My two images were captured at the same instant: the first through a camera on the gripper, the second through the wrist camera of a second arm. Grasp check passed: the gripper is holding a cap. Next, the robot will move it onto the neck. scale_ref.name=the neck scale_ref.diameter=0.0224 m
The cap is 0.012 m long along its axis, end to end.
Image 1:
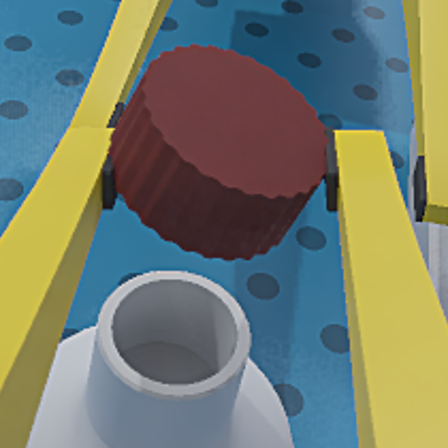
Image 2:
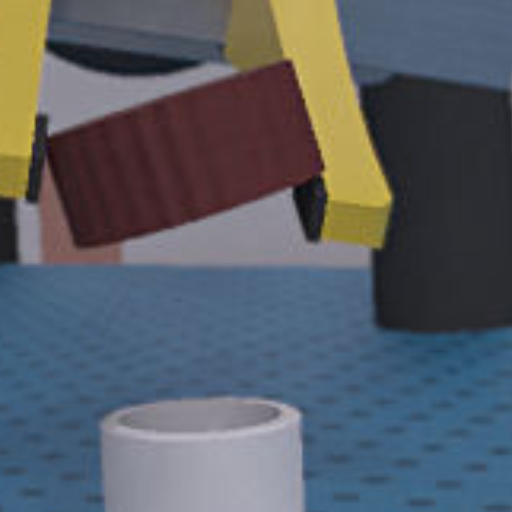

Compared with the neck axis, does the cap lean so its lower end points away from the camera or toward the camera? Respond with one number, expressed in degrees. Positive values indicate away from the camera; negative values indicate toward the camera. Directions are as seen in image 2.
1

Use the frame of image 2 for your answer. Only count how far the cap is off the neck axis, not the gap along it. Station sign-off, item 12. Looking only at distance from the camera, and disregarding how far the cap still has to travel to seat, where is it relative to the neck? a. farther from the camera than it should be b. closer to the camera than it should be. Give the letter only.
b

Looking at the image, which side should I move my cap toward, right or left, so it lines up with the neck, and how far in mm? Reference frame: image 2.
Left, 1.1 mm

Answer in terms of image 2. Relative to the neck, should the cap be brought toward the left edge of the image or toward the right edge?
It should be brought toward the left edge.

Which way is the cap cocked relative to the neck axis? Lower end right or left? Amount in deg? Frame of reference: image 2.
right, 15°

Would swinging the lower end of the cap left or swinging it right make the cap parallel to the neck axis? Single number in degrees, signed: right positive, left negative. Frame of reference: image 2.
-15

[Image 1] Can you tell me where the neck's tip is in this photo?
(175, 329)

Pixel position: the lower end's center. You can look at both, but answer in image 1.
(201, 177)

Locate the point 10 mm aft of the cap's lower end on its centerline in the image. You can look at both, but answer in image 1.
(232, 127)

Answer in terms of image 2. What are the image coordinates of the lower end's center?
(200, 207)

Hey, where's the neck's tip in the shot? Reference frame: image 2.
(200, 415)

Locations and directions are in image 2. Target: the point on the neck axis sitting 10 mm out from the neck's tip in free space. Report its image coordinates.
(195, 327)

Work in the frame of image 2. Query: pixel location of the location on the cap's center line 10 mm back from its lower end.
(171, 117)

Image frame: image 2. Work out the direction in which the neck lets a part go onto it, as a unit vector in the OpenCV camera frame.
[0.05, 0.99, 0.14]

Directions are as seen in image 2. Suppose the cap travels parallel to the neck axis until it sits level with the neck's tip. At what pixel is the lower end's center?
(210, 425)

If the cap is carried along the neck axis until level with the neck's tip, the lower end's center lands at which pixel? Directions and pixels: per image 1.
(175, 296)

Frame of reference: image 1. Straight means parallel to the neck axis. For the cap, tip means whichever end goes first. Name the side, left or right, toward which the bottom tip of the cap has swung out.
left

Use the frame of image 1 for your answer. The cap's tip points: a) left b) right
a

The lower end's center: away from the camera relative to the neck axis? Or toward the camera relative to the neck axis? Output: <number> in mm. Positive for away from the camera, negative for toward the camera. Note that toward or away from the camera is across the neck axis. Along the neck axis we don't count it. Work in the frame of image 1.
5.9
